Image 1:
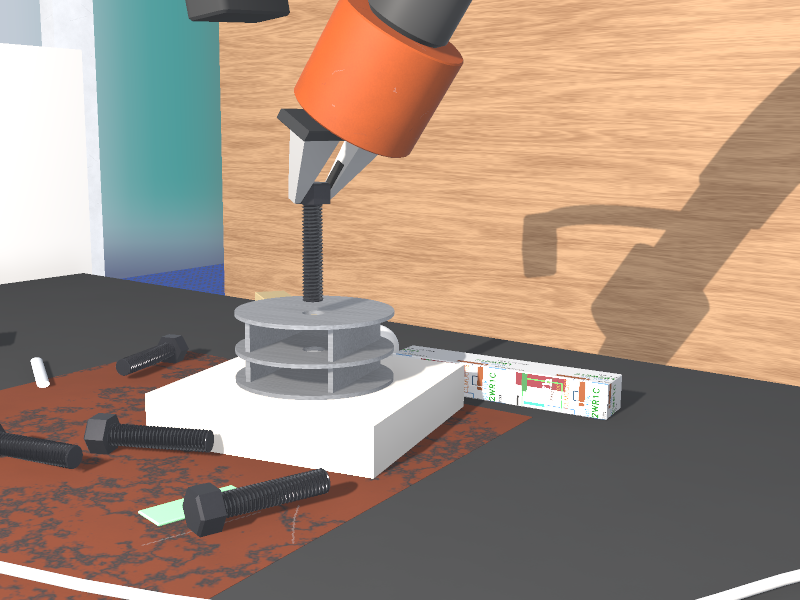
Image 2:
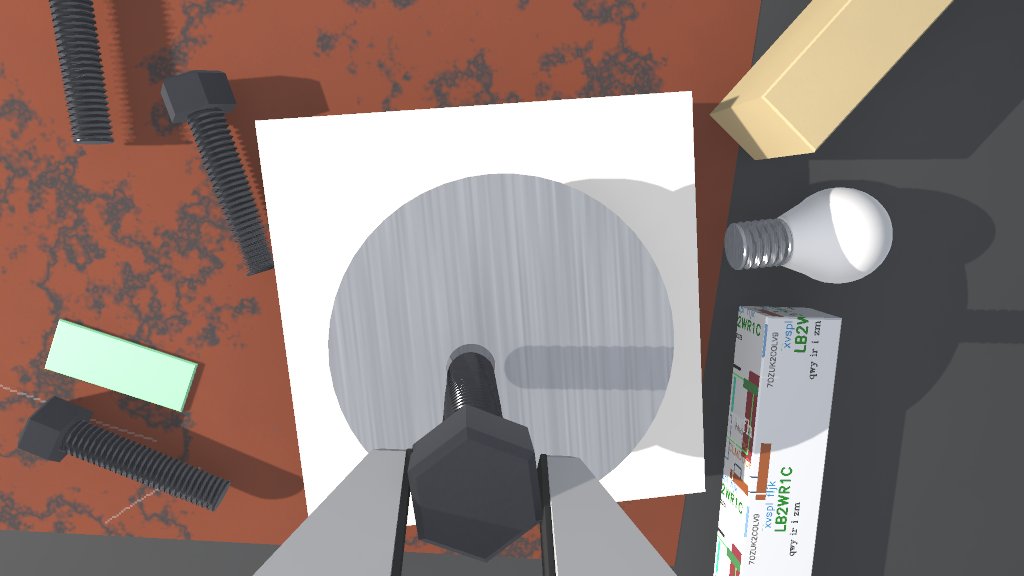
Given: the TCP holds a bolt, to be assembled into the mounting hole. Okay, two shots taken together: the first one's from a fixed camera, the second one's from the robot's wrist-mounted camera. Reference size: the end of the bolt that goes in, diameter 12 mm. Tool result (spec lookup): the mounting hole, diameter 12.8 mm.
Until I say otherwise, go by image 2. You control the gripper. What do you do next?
It's lined up and straight, so slide it straight in.
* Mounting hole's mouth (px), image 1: (313, 312)
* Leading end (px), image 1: (312, 300)
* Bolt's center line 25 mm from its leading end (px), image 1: (312, 256)
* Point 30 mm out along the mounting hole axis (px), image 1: (313, 259)
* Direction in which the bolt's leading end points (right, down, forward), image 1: [-0.01, 0.98, 0.18]
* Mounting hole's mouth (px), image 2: (471, 367)
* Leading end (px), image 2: (470, 374)
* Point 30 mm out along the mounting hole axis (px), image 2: (473, 405)
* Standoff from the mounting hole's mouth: 7.0 mm
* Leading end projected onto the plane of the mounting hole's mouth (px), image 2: (470, 366)
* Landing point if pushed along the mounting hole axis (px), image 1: (312, 312)
